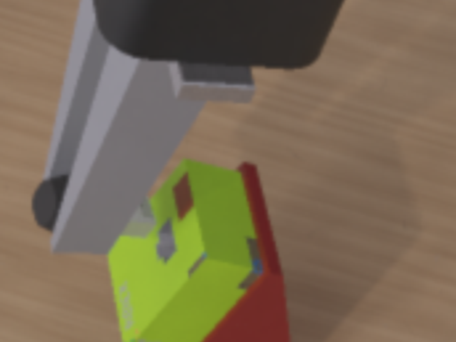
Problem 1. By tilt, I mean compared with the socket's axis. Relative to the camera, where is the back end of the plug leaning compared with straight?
Toward the camera
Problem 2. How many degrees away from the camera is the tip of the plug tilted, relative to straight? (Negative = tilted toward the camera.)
4°
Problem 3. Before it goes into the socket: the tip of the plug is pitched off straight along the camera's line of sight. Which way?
Away from the lens
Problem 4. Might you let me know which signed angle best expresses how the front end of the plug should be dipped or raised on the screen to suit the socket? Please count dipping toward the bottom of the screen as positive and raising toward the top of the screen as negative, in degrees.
+5°
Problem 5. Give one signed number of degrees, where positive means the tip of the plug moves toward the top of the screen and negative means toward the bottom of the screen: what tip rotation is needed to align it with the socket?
-5
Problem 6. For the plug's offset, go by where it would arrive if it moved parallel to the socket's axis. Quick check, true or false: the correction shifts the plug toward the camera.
True
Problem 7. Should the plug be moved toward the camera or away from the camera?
toward the camera
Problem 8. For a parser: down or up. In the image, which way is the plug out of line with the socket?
up
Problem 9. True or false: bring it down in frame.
True
